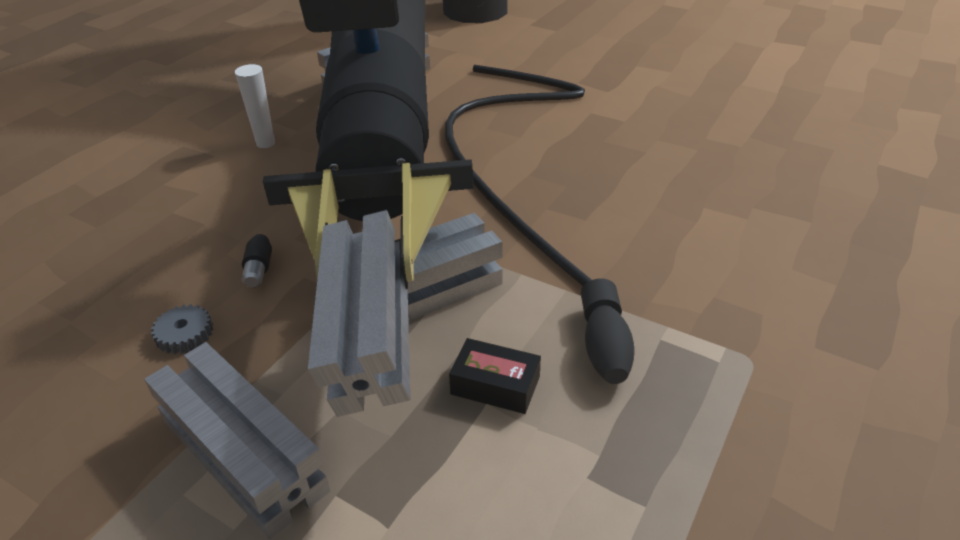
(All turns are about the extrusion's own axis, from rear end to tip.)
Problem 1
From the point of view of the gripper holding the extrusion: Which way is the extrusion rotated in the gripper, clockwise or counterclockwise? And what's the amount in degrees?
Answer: Clockwise, 11 degrees
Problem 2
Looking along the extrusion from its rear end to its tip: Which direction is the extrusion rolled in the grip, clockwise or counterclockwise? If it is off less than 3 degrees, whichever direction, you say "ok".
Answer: Clockwise
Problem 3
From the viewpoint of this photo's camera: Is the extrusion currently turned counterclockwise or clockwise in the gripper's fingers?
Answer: Counterclockwise
